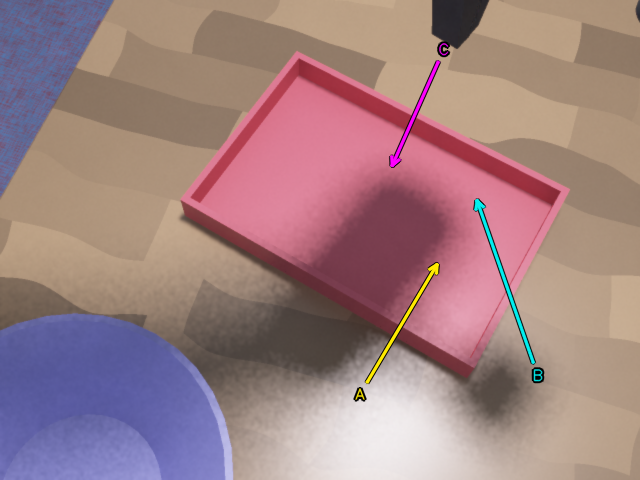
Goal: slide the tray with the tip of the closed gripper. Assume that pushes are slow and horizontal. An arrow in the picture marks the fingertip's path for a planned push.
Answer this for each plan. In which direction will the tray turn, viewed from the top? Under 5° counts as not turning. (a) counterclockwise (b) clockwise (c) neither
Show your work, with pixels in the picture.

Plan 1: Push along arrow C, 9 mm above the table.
Center of mass: (374, 206)
Path: (438, 61) to (392, 165)
The line of the push goes through the center of mass.
That leaves almost no lever to turn it.
Answer: c
